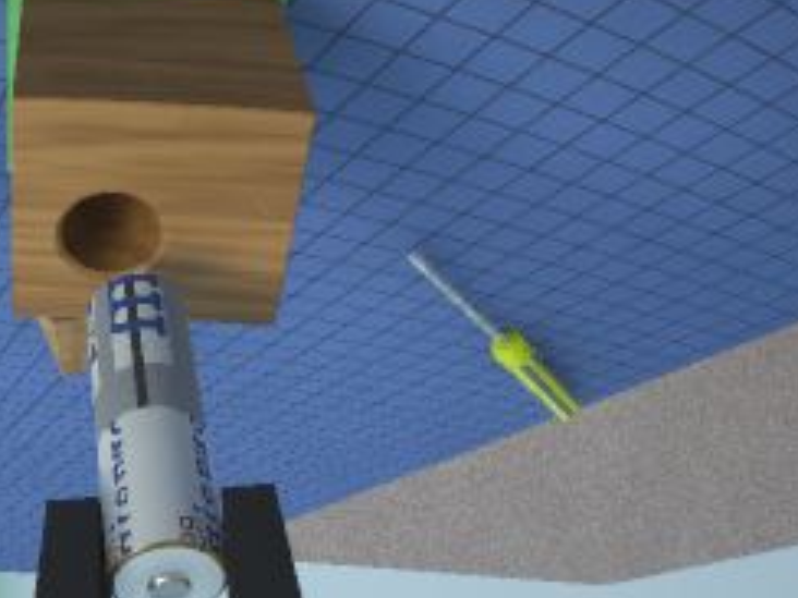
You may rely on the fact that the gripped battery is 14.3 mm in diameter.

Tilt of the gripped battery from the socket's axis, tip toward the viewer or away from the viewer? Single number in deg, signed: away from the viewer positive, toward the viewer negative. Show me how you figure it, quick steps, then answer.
If it were straight, the gripped battery would be seen about 40° from end-on
It's seen about 39° from end-on
Its tail end leans 40 - 39 = 1° toward the viewer, so its tip points away from the viewer
So: +1
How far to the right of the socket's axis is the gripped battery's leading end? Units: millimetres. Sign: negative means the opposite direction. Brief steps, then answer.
Tip at [136, 310], socket at [111, 236]
Gap along the axis ≈ 9.6 mm
Pushed straight in, it lands at [134, 270]
Its miss has a component of 21.4 px to the right
Scale that way ≈ 6.7 px/mm
Offset = 21.4 / 6.7 = 3.2 mm
So: +3.2
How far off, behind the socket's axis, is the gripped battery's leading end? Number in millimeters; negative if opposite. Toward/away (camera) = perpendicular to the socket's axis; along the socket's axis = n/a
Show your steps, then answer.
Tip at [136, 310], socket at [111, 236]
Gap along the axis ≈ 9.6 mm
Pushed straight in, it lands at [134, 270]
Its miss has a component of 34.1 px away from the viewer
Scale that way ≈ 5.26 px/mm
Offset = 34.1 / 5.26 = 6.5 mm
So: +6.5
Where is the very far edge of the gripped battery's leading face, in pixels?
[137, 347]
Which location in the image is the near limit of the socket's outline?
[109, 195]
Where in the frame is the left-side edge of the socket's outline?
[60, 239]
